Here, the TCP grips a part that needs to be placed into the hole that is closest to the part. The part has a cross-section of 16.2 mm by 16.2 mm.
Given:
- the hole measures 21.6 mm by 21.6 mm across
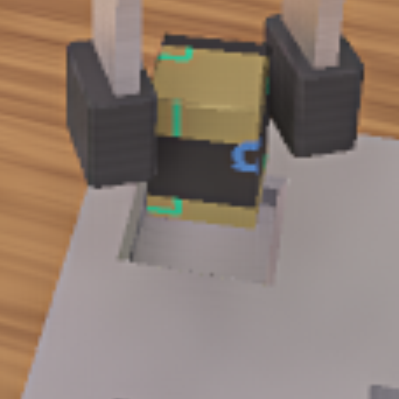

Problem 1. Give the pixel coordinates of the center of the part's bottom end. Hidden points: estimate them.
(209, 188)
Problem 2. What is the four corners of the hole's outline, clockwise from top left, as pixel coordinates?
(151, 163), (279, 182), (265, 277), (128, 254)
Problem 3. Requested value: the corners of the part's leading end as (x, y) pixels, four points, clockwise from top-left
(169, 149), (264, 161), (252, 229), (152, 215)
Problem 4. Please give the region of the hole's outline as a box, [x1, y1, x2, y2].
[128, 163, 279, 277]
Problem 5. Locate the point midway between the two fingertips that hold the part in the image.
(208, 136)
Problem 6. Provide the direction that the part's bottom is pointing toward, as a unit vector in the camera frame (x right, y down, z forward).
[0.07, 0.86, 0.51]
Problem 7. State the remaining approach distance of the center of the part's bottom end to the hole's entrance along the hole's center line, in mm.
12 mm
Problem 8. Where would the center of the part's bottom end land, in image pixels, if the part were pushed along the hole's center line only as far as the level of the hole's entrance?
(205, 244)
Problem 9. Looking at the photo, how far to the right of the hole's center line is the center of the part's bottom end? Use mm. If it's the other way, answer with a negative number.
0
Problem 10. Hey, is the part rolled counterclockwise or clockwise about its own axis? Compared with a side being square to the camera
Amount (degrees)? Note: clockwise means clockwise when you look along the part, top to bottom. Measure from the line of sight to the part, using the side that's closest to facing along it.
clockwise, 8°
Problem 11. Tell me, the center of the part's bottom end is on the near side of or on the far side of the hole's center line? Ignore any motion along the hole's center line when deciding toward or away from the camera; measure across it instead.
near side
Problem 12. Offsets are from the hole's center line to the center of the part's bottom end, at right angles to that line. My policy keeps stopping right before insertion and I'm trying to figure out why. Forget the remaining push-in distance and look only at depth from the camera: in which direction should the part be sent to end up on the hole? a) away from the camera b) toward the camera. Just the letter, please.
a
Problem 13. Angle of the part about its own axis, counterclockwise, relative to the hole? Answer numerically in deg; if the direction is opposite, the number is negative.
0
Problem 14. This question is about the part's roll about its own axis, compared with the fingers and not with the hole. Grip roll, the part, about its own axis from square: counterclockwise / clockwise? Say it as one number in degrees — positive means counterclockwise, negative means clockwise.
-26
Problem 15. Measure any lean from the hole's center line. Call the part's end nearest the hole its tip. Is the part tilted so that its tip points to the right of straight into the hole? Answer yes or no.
yes
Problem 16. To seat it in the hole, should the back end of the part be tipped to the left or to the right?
right
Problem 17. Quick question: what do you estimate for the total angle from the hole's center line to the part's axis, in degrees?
2°
